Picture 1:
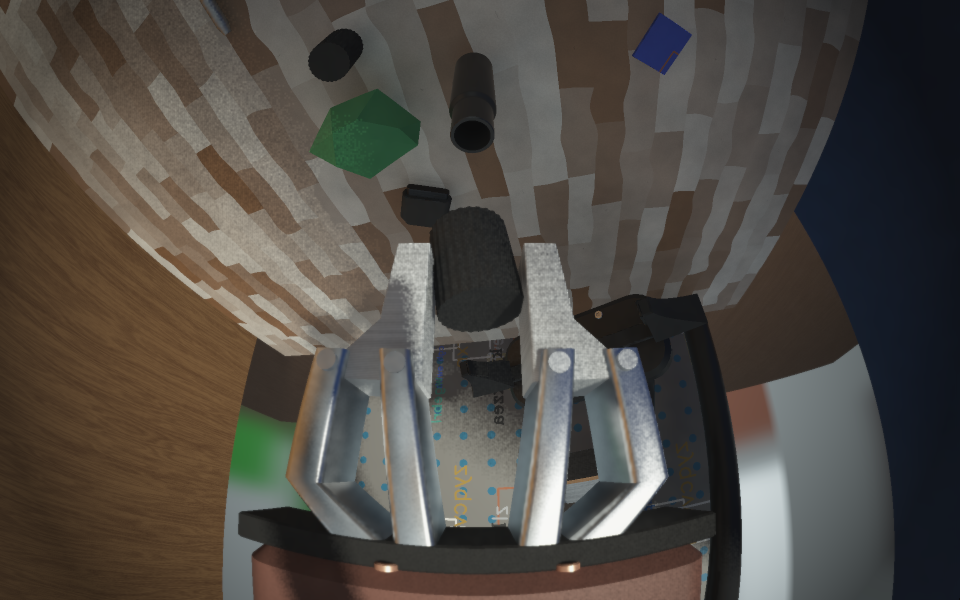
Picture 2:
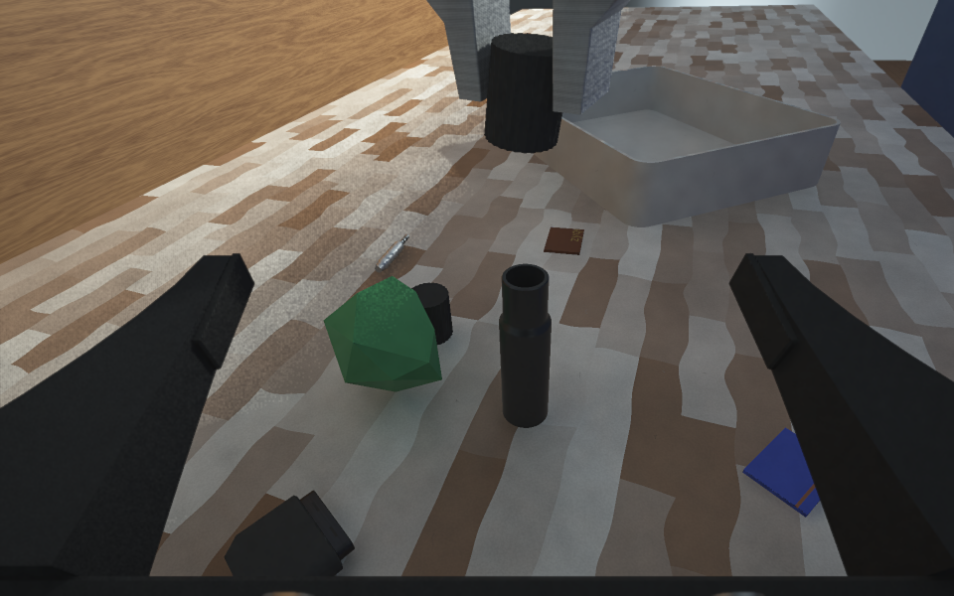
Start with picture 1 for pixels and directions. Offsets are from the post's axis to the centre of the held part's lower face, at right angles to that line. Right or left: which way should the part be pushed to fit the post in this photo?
It should be pushed to the right.

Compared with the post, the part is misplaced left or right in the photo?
Left

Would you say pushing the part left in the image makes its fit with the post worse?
Yes

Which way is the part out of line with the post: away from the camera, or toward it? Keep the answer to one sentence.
It is out of line away from the camera.

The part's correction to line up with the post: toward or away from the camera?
Toward

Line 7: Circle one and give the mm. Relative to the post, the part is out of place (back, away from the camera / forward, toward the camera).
Back, away from the camera, 1.1 mm

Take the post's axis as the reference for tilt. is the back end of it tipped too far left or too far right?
right

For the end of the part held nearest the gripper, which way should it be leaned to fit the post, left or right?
left
